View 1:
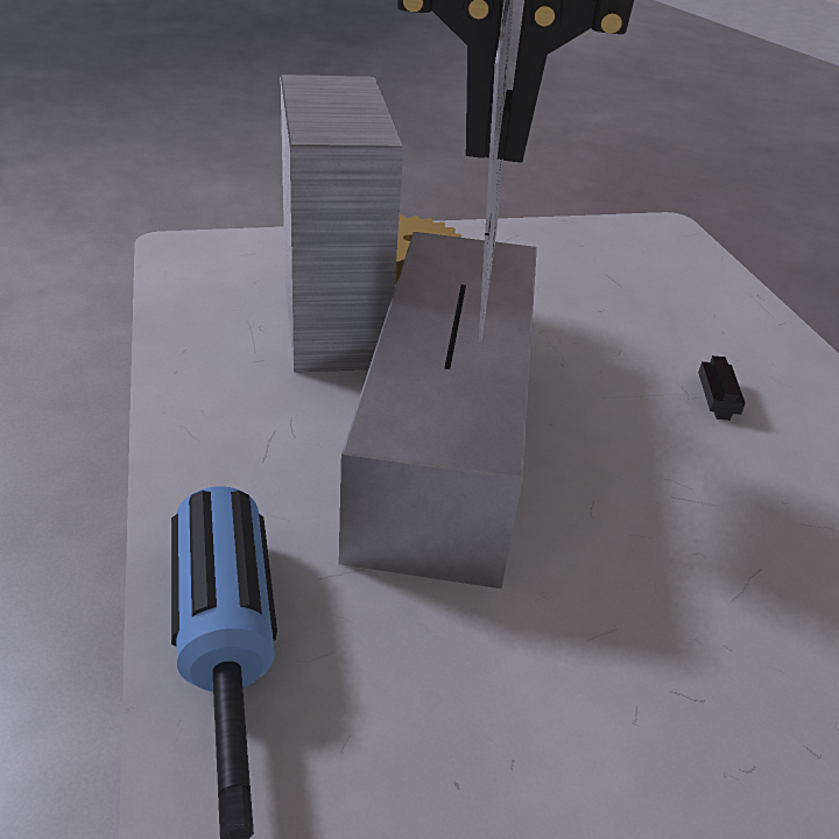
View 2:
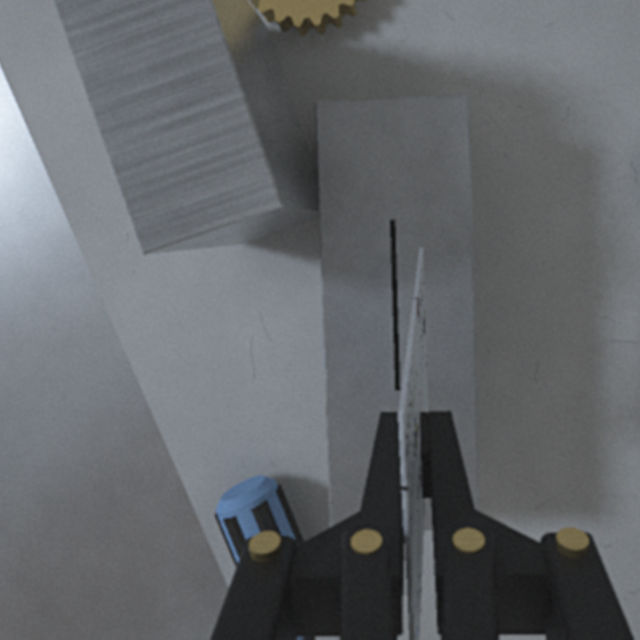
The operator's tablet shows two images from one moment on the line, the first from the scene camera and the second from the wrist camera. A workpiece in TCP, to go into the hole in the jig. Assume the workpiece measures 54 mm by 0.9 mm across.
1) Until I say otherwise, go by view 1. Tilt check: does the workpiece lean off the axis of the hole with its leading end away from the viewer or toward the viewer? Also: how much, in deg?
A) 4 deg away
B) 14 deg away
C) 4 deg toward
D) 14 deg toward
B

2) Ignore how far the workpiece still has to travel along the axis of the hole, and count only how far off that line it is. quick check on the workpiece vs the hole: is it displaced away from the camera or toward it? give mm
toward the camera, 7.0 mm

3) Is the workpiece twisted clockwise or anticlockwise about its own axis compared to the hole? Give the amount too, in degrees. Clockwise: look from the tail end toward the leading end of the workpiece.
0 deg
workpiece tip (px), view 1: (488, 280)
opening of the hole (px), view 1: (456, 323)
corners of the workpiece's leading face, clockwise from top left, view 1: (494, 228), (497, 228), (482, 339), (479, 338)
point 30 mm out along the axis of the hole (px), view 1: (465, 241)
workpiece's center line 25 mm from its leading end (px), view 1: (492, 215)
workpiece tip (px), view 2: (424, 338)
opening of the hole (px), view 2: (395, 305)
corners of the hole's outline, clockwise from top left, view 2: (389, 221), (395, 221), (400, 389), (394, 389)
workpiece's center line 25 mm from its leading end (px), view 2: (421, 379)
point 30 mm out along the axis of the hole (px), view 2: (391, 319)
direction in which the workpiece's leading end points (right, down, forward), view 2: [0.07, -0.28, 0.96]
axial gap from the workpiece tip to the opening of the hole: 21.1 mm
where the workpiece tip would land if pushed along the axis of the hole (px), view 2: (423, 326)
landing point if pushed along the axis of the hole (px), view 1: (480, 337)
